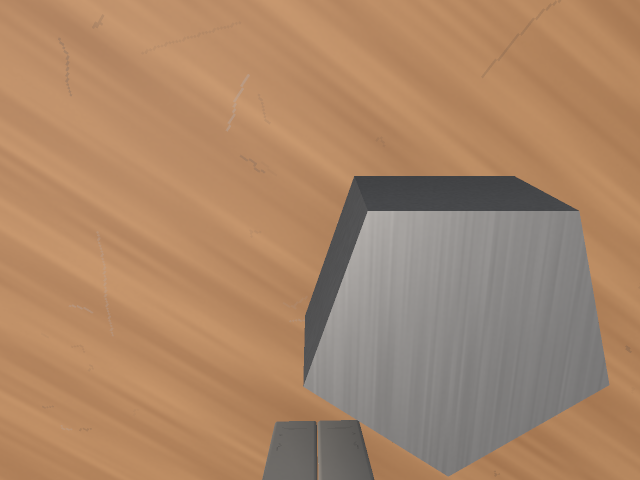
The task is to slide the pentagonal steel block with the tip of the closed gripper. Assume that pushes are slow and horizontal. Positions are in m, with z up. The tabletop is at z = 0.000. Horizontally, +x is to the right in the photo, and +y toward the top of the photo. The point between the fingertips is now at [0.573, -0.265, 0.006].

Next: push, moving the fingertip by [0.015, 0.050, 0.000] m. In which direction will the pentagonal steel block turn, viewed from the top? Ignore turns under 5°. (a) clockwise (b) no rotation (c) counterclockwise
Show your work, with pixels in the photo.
The push goes from [317, 464] to [394, 252].
In the photo, it goes mostly up.
The center of mass is at [442, 306]. Projected to the push's height, it's at [433, 290].
The push's line passes left of the center of mass.
Pushing up, left of the center of mass, turns it clockwise.
Answer: a
